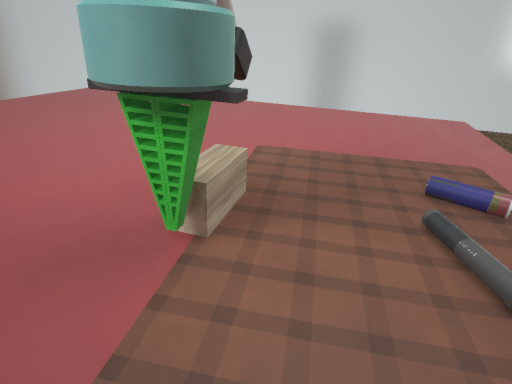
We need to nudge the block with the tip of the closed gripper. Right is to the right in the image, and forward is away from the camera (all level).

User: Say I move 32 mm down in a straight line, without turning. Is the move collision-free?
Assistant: No
